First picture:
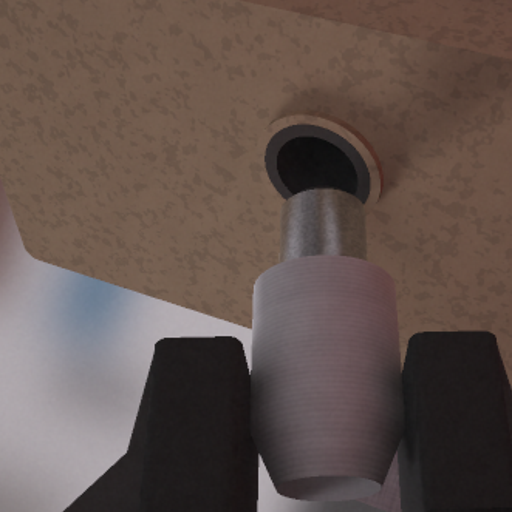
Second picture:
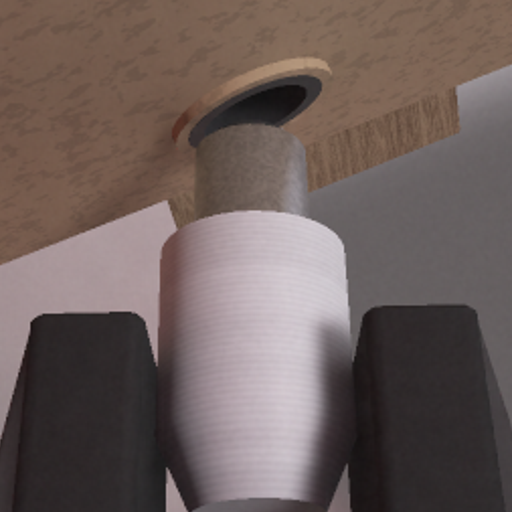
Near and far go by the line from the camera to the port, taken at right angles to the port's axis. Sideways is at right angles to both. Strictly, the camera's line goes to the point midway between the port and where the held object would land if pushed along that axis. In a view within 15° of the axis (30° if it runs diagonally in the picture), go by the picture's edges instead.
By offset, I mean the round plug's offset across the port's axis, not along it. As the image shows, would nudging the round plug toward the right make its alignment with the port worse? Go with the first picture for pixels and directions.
Yes
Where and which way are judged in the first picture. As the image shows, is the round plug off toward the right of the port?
Yes
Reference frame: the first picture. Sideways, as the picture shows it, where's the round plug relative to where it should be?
Too far right
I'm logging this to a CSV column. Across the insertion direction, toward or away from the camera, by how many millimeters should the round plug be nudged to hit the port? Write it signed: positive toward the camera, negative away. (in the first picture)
1
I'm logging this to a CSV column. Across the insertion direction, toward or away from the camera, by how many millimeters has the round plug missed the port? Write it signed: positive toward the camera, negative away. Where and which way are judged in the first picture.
-1
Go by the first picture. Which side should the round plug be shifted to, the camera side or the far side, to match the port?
The camera side, 1 mm.
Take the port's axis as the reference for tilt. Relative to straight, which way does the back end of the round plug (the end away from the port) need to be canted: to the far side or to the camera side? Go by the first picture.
Camera side
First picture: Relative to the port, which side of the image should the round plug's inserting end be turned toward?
Right
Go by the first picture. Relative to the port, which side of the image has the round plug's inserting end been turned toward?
Left
